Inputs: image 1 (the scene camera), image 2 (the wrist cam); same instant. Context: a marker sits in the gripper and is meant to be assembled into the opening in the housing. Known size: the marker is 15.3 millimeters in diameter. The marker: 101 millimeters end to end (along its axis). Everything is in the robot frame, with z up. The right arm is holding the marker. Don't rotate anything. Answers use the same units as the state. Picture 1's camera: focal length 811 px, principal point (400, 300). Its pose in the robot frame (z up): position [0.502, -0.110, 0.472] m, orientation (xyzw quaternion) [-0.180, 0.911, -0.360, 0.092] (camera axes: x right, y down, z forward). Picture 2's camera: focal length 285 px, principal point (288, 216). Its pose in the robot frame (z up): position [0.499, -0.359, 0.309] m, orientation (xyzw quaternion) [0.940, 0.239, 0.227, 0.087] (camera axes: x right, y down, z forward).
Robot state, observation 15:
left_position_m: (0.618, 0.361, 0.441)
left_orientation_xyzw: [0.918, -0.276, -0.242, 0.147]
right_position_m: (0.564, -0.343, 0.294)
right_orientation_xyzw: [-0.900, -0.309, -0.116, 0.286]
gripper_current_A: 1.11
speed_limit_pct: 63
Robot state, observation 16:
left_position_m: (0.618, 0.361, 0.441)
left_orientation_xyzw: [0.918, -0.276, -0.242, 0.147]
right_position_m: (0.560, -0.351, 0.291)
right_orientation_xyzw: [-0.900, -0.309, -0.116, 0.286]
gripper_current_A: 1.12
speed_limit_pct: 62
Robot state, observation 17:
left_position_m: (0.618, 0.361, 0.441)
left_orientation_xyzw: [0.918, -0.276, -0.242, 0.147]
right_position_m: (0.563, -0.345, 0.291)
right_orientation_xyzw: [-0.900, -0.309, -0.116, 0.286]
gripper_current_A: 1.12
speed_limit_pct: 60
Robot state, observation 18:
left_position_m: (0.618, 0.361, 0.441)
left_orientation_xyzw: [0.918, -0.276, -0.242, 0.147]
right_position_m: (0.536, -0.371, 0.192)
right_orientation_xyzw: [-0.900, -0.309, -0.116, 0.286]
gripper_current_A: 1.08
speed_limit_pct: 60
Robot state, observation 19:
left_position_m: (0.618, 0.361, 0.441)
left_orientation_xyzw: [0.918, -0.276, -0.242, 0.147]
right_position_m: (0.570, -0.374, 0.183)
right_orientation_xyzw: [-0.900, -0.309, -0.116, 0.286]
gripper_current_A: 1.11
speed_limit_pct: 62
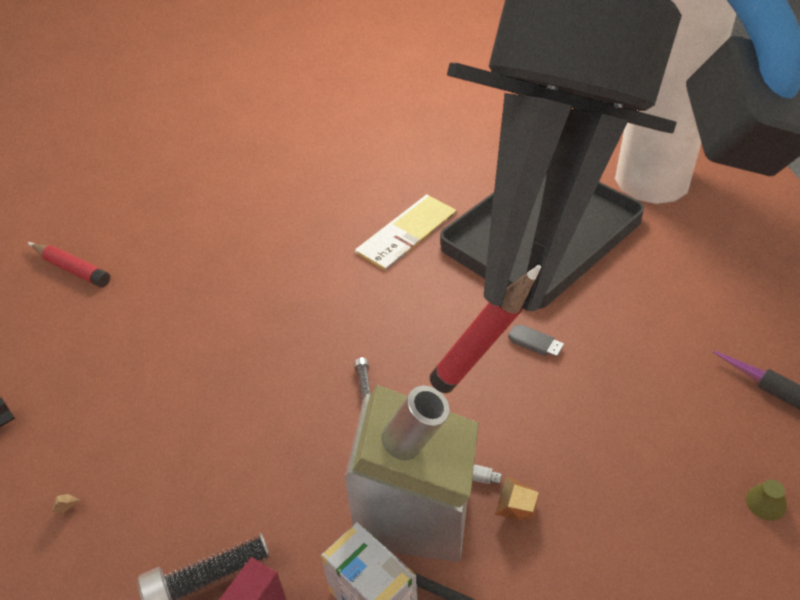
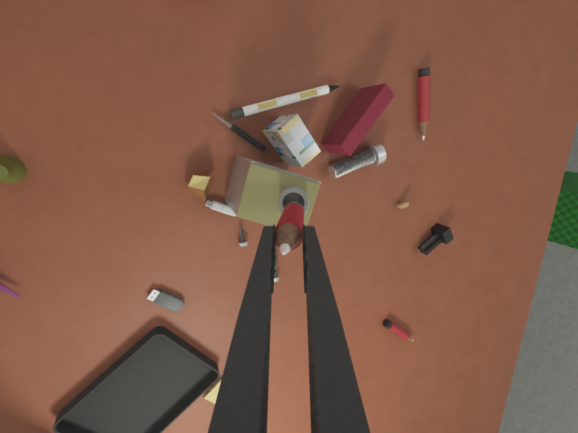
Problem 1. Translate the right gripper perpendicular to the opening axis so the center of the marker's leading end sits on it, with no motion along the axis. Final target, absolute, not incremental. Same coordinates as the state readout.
(0.568, -0.371, 0.182)

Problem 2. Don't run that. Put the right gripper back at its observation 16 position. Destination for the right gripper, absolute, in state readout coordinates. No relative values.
(0.560, -0.351, 0.291)
